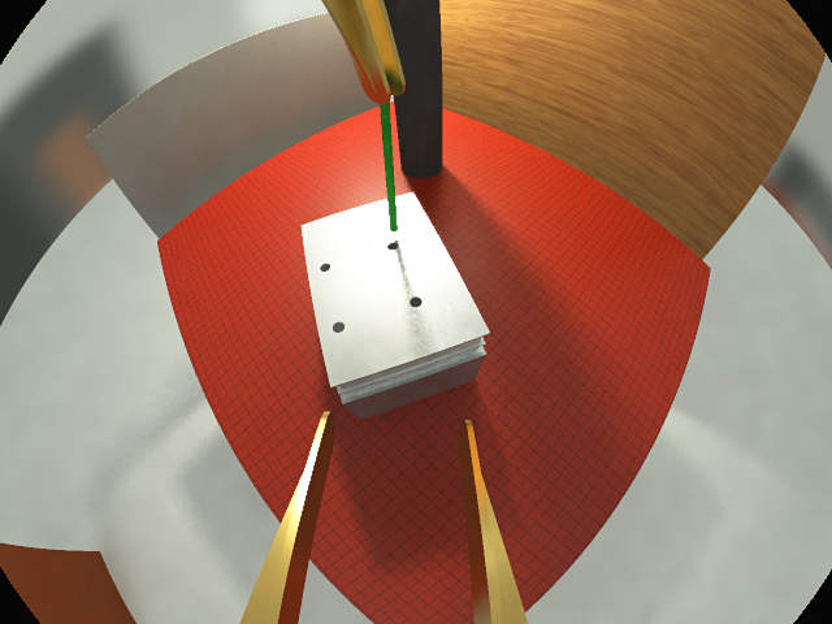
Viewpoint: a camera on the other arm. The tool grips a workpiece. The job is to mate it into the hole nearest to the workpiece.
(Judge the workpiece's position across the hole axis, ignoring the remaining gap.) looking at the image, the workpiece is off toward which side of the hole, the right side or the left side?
the right side

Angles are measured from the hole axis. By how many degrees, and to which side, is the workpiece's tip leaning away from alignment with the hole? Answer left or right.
3 degrees, left

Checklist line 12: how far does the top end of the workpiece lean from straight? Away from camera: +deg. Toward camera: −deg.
2°

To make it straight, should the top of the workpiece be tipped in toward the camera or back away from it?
It should be tipped 2 degrees in toward the camera.

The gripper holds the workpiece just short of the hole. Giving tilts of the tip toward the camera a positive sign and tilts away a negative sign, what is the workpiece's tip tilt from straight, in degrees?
+2°

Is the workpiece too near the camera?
No

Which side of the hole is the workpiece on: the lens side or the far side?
the far side

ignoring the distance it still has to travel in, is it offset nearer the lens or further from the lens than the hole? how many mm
further from the lens, 11.6 mm
